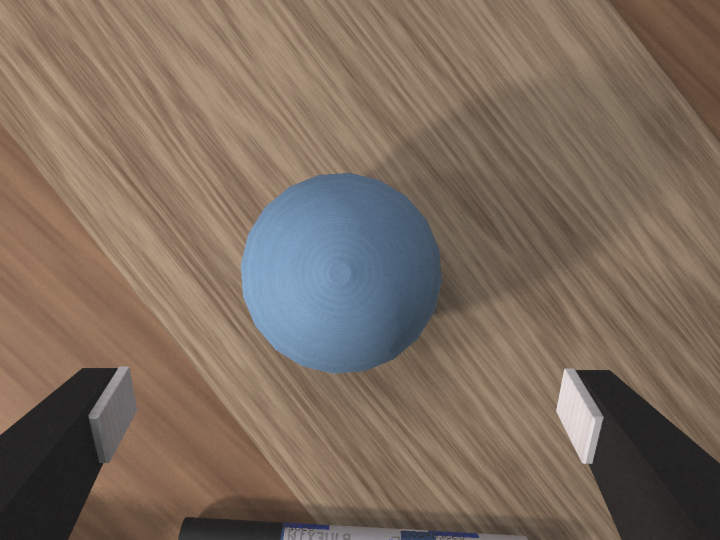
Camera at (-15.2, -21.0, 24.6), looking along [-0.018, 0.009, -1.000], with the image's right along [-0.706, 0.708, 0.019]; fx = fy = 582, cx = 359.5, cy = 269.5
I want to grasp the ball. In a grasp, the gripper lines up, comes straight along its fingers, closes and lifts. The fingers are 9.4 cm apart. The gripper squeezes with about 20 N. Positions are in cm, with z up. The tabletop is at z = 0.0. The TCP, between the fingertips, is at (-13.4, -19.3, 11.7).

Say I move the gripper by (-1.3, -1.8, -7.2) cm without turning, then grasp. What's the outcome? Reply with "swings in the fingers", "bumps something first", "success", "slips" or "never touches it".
success

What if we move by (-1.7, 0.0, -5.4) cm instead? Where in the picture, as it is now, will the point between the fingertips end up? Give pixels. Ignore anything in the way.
(387, 316)

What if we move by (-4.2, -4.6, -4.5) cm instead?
(338, 149)

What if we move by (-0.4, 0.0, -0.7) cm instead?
(361, 369)

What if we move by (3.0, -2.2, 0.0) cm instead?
(181, 413)

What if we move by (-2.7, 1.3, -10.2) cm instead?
(419, 313)
